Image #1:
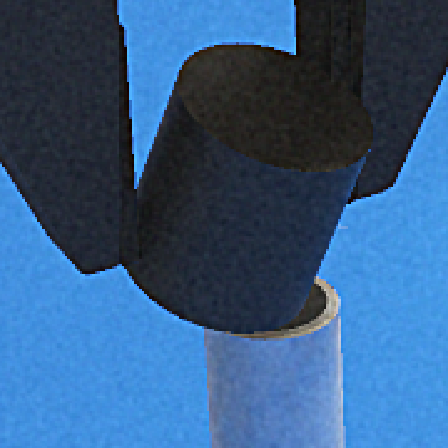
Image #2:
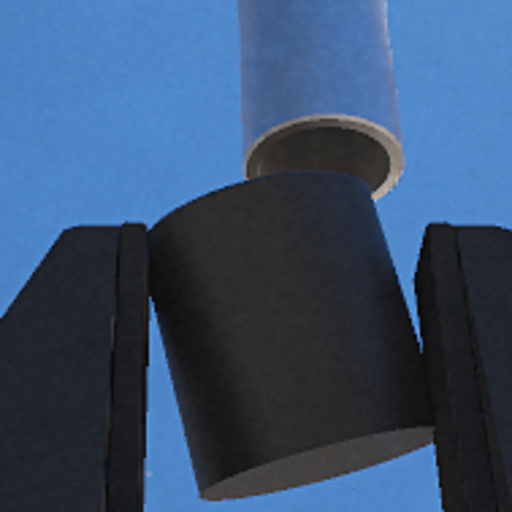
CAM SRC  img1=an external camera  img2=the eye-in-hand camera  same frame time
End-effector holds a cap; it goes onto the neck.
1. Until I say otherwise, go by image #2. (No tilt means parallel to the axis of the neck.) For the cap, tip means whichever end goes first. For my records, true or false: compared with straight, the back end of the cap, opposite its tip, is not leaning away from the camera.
False

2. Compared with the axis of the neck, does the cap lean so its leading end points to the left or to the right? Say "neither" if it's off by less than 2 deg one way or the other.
left

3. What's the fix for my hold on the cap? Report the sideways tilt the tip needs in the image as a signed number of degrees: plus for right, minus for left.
12°

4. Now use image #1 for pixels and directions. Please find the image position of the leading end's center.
(212, 268)

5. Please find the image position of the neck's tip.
(270, 301)

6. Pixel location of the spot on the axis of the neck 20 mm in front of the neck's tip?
(260, 67)

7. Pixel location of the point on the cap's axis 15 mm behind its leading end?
(272, 114)

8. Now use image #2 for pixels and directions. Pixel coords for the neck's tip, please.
(323, 169)

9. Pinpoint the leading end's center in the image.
(254, 218)

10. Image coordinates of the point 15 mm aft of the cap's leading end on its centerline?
(319, 452)

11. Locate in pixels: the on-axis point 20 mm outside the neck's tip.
(346, 451)

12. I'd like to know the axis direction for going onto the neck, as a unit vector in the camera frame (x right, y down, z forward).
[0.00, -0.77, 0.64]

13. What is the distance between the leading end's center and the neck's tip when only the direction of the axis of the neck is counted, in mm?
4 mm

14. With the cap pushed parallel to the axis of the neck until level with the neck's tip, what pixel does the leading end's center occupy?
(252, 166)

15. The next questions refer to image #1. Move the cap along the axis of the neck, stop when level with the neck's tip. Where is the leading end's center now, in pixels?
(214, 315)
